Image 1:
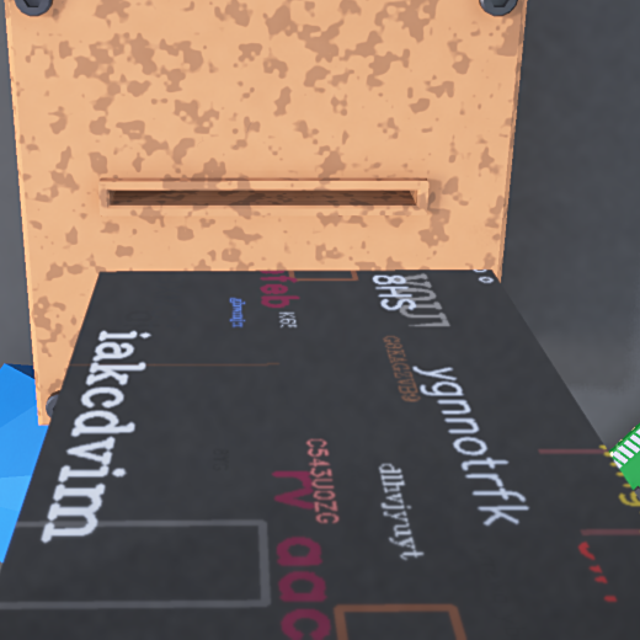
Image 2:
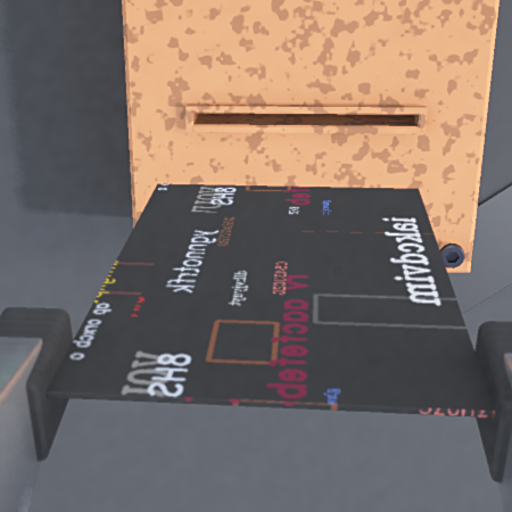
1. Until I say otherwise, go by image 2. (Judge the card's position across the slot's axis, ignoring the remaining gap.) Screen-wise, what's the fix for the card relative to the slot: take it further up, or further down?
Take it further up on the screen.
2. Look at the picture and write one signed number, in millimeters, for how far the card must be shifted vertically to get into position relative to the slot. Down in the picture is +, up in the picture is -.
-4.2 mm
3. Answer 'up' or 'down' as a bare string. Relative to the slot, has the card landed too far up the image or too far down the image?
down
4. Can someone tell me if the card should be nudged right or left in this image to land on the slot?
It should be nudged right.
